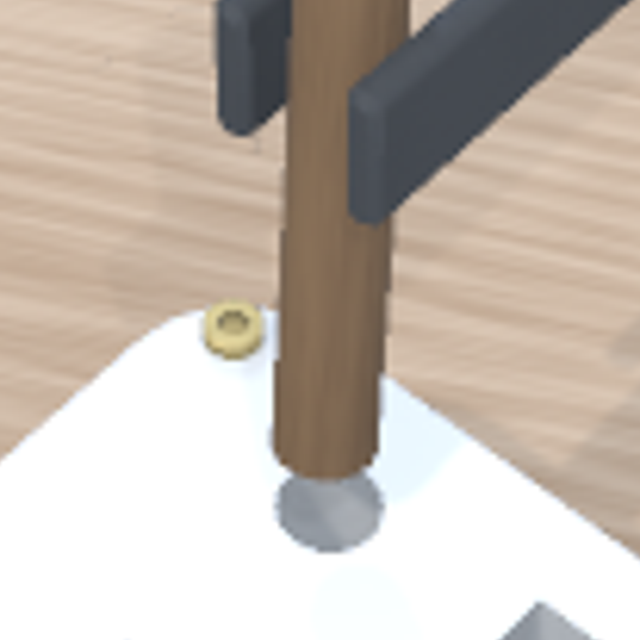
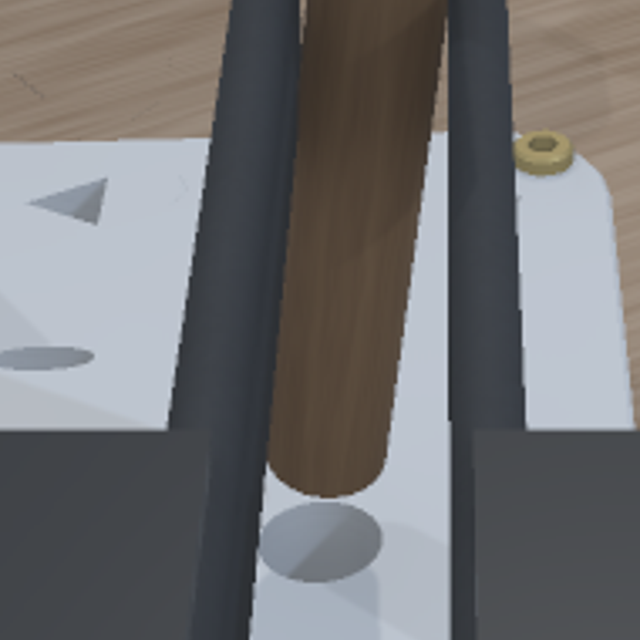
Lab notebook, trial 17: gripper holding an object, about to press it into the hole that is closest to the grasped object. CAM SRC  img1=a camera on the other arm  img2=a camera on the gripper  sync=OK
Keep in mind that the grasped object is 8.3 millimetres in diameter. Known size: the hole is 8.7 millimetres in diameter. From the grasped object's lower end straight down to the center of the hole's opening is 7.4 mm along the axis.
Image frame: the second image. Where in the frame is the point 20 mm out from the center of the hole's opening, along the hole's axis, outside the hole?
[304, 300]

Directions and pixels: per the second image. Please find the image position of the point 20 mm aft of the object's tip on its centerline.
[349, 244]

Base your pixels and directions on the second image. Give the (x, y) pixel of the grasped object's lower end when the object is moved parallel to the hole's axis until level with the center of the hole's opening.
[330, 540]

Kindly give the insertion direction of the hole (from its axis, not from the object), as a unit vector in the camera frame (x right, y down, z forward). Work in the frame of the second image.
[0.03, 0.89, 0.46]

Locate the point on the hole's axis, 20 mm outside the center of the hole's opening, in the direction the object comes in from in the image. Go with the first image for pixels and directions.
[335, 357]

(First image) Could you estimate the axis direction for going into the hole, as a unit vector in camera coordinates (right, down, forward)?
[-0.03, 0.55, 0.84]

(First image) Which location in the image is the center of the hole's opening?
[329, 507]

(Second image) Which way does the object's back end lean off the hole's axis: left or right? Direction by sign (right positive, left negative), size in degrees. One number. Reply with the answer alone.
7

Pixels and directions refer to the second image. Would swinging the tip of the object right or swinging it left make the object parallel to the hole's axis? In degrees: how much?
right, 7°

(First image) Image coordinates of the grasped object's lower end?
[324, 449]

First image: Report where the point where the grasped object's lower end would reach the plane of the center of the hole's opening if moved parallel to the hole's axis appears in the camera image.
[322, 502]

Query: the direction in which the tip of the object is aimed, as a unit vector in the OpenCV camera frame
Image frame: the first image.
[-0.05, 0.73, 0.69]

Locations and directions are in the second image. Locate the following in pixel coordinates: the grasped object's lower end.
[325, 455]

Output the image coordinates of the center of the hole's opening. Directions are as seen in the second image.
[320, 541]

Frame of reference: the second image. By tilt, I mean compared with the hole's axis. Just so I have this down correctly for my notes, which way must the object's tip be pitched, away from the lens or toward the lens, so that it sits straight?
Toward

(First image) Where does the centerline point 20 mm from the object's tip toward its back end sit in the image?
[336, 247]
